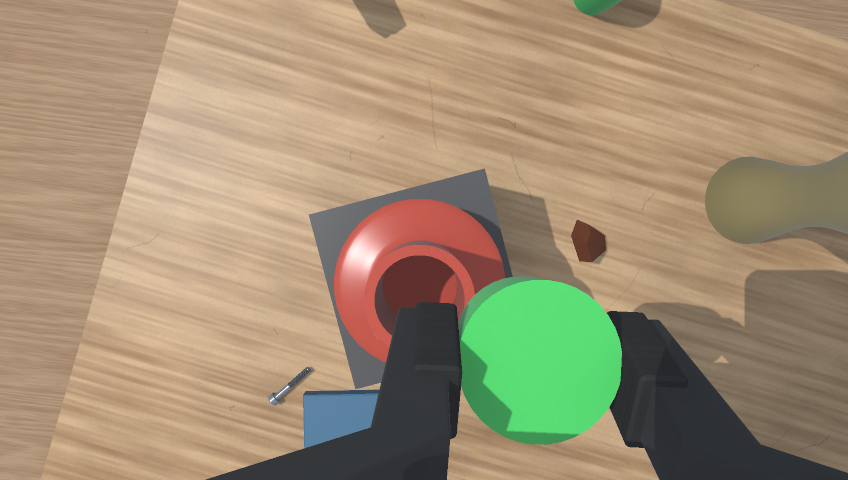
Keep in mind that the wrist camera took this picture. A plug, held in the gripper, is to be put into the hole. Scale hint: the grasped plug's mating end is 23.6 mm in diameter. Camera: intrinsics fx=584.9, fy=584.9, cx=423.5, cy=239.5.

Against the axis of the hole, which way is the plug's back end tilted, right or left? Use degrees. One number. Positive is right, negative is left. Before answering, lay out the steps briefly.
Leading end at (506, 326)
30 mm back along its center line: (534, 356)
If it were straight, that would be at (533, 360)
The difference has a component of 0.6 px right
At about 6.31 px/mm, that's 0.6 / 6.31 = 0.1 mm
Its back end leans asin(0.1 / 30) = 0° that way
Answer: 0
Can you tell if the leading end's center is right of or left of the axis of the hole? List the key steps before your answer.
Leading end at (506, 326), hole at (419, 300)
Gap along the axis ≈ 35.9 mm
Pushed straight in, it lands at (486, 303)
Its miss has a component of 67.1 px right
Scale that way ≈ 3.69 px/mm
Offset = 67.1 / 3.69 = 18.2 mm
Answer: right
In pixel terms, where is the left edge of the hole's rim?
(374, 300)
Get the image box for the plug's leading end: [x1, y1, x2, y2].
[462, 282, 549, 370]
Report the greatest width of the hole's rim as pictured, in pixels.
90 px
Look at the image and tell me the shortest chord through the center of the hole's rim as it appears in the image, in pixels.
89 px
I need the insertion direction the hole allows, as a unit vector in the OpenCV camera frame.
[-0.01, -0.03, 1.00]
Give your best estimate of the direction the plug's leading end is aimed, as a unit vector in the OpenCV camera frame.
[-0.01, -0.01, 1.00]
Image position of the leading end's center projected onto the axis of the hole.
(419, 323)
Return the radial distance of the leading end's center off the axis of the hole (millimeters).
18.2 mm
